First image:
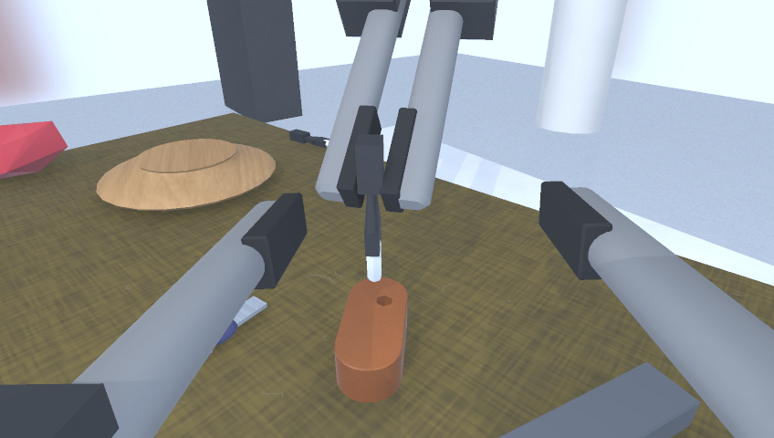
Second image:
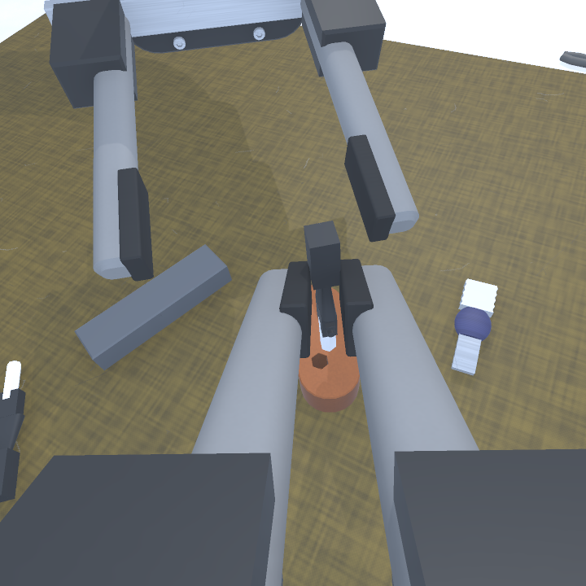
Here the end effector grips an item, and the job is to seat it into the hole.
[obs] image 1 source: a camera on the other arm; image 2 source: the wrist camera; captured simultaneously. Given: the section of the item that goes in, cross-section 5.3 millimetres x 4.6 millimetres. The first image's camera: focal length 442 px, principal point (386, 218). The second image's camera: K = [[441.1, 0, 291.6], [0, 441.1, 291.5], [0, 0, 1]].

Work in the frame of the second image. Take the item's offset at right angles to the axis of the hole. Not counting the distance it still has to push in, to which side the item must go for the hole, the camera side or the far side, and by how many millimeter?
To the camera side, 1 mm.
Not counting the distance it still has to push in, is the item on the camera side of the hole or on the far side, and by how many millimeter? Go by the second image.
On the far side, 1 mm.
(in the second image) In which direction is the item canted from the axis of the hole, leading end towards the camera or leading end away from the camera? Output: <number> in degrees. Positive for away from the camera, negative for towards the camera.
-4.9
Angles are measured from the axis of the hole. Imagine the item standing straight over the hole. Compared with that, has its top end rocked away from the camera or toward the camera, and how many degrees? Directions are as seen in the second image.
Away from the camera, 4.9 degrees.
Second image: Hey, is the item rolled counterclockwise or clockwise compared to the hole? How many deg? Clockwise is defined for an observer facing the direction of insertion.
2.0° counterclockwise
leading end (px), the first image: (374, 278)
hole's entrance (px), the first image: (384, 300)
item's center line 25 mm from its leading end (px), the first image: (372, 217)
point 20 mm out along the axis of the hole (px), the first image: (384, 252)
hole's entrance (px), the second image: (319, 360)
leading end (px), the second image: (328, 346)
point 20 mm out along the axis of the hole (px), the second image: (317, 333)
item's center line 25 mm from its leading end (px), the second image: (325, 300)
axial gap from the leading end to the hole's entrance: 9 mm
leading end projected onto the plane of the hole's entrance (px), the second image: (329, 358)
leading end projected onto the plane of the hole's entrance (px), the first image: (375, 300)
